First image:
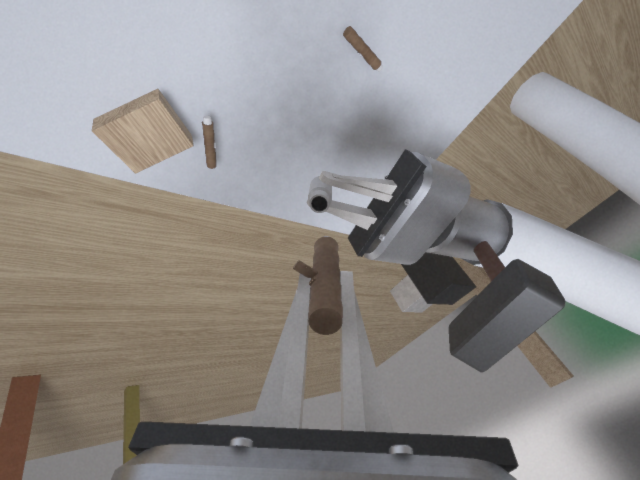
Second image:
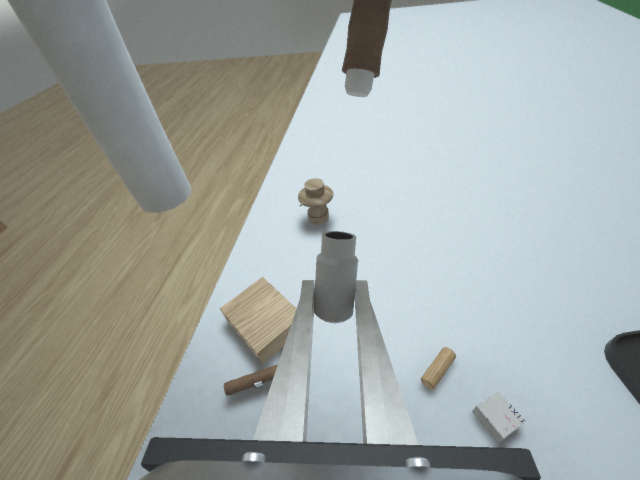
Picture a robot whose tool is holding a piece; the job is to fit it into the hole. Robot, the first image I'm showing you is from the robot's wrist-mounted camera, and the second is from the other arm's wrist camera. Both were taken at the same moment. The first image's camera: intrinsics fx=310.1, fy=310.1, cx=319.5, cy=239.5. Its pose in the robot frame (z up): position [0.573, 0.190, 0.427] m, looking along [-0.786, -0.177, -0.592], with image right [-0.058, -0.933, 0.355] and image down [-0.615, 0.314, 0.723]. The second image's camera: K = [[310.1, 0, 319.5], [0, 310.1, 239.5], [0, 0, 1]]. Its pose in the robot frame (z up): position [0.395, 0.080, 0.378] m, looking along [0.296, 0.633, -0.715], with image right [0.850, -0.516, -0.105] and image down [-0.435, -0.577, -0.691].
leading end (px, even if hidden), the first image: (326, 242)
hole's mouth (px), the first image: (319, 203)
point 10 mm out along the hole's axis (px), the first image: (318, 210)
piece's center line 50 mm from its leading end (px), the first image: (325, 303)
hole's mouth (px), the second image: (339, 235)
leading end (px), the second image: (356, 94)
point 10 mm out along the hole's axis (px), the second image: (341, 208)
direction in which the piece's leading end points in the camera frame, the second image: [-0.15, 0.95, 0.26]
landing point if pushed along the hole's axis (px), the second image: (344, 239)
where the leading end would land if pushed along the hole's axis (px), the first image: (327, 204)

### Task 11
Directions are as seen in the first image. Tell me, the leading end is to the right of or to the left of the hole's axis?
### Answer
right

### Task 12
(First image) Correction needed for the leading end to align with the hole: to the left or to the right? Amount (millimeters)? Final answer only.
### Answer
left, 5.1 mm

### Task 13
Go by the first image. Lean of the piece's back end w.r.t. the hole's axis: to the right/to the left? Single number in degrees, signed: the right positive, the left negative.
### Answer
0

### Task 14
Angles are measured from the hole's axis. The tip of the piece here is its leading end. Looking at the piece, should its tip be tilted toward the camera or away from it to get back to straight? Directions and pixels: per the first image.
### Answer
toward

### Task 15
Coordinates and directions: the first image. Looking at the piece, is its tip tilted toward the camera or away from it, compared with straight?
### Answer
away

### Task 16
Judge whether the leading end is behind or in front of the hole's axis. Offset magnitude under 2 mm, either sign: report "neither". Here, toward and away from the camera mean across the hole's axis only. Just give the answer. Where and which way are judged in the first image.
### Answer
neither
